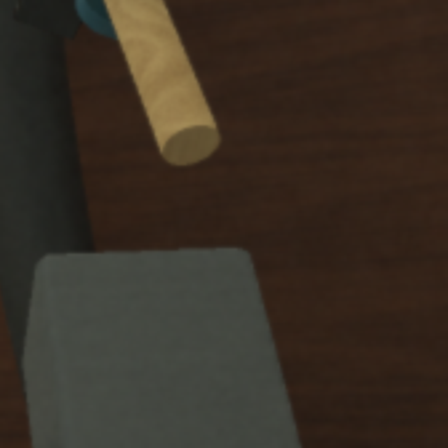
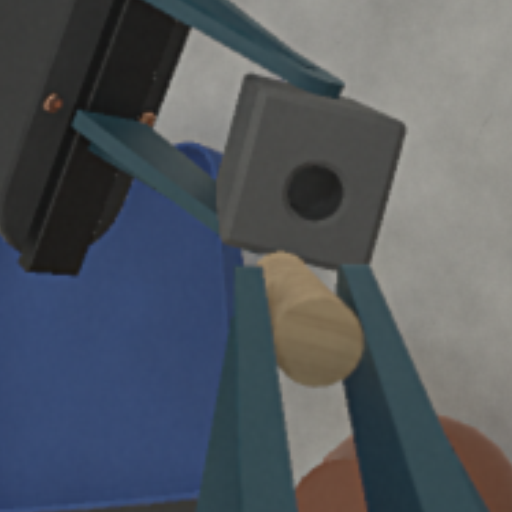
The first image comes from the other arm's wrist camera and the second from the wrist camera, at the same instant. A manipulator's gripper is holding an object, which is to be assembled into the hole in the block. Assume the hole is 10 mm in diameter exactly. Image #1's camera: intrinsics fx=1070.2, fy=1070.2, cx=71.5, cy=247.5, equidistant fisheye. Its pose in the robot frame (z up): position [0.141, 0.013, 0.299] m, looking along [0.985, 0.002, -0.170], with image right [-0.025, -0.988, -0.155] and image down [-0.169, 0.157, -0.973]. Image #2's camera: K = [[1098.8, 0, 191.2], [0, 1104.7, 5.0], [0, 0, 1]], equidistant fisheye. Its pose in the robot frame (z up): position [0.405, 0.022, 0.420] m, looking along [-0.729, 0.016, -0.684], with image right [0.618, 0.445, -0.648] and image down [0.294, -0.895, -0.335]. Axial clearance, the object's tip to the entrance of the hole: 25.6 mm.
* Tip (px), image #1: [191, 145]
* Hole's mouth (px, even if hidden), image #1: [139, 305]
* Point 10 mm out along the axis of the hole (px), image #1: [129, 249]
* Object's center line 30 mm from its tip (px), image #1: [139, 14]
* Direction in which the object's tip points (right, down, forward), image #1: [0.23, 0.81, -0.54]
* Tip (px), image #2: [280, 282]
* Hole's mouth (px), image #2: [316, 194]
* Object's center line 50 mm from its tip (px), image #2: [311, 333]
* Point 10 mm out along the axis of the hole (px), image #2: [322, 203]
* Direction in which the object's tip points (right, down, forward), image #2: [0.01, 0.14, 0.99]
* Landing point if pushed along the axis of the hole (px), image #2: [269, 249]
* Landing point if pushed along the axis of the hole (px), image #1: [226, 279]

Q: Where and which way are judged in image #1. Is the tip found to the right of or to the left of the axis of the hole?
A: Right

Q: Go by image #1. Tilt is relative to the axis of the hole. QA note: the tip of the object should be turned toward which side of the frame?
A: Left

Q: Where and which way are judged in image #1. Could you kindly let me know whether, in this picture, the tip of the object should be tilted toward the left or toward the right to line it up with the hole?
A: The tip should be tilted toward the left.

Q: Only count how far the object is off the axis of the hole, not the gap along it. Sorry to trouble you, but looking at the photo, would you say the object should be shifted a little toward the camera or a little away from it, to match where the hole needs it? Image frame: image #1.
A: away

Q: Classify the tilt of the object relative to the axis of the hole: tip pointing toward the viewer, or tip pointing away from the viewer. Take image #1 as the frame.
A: Away
